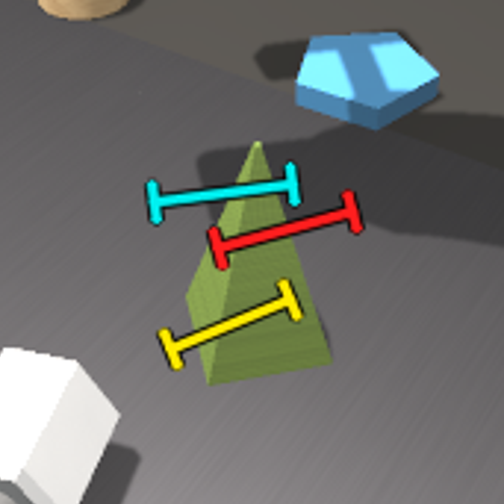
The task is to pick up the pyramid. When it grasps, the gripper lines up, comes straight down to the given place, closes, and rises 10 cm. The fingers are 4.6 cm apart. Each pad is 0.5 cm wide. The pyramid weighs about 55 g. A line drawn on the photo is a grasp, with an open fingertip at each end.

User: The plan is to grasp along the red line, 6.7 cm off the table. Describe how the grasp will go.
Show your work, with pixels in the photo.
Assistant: Open fingertips: [218, 248] and [352, 211]
Way in: clear.
Between the pads: nothing. They close 1.4 cm to the side of it.
Answer: The fingers miss it, and close on air.
